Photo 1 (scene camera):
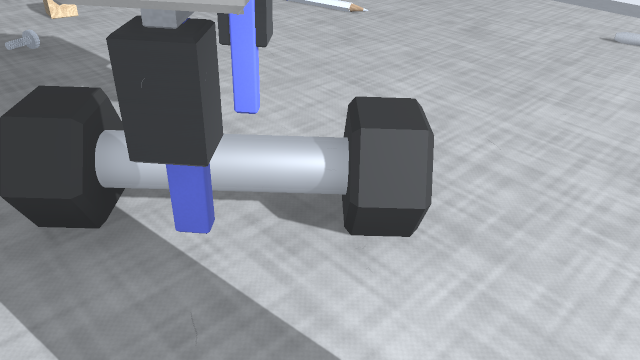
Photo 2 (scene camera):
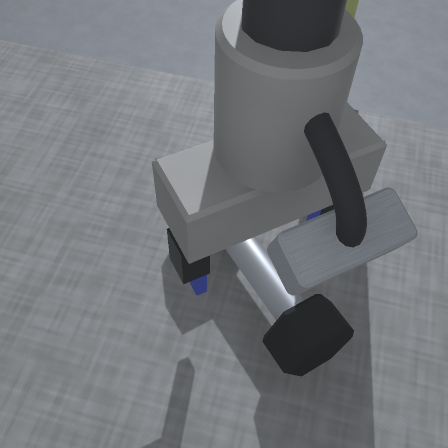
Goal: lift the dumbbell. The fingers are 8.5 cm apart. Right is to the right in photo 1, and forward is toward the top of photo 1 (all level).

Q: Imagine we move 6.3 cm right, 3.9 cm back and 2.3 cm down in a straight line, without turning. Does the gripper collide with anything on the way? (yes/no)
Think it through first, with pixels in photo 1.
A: Path of the gripper's tip: [226, 158] to [380, 267]
Height above the table: 2.7 cm to 0.4 cm
After 4.9 cm, a finger hits the dumbbell at [347, 120].
Answer: yes
